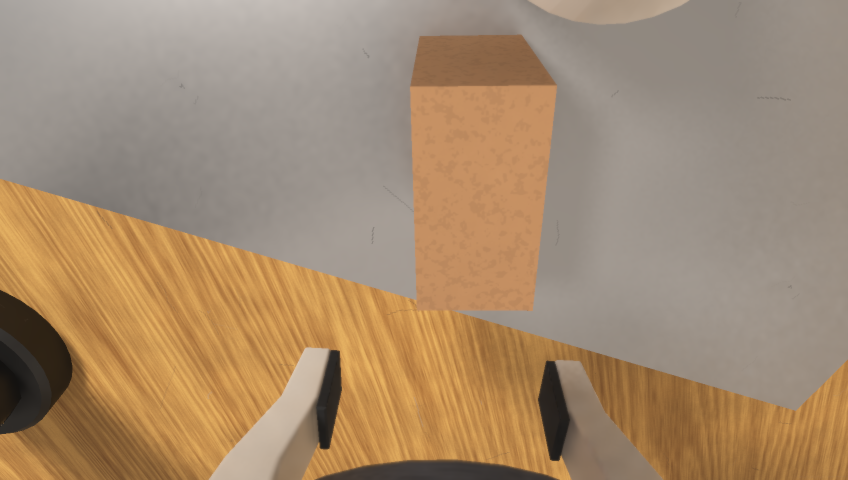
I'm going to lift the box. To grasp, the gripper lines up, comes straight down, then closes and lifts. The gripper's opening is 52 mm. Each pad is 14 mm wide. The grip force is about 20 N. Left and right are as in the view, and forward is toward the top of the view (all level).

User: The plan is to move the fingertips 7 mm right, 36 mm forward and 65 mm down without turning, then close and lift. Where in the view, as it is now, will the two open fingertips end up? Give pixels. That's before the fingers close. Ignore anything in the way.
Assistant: [385, 148] and [543, 156]

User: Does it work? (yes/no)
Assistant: yes

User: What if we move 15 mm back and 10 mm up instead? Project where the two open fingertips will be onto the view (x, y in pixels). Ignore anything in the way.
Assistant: [340, 440] and [540, 450]

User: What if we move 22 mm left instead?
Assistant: [256, 368] and [456, 378]

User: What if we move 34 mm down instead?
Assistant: [358, 291] and [524, 299]

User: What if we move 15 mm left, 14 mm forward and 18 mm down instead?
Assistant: [292, 286] and [480, 295]
